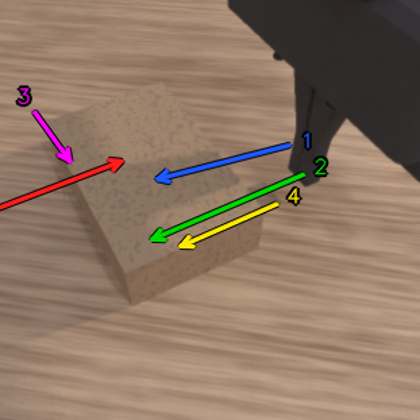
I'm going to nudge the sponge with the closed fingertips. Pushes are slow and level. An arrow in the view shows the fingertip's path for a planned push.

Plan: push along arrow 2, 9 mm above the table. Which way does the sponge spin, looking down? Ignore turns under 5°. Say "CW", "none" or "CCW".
CW
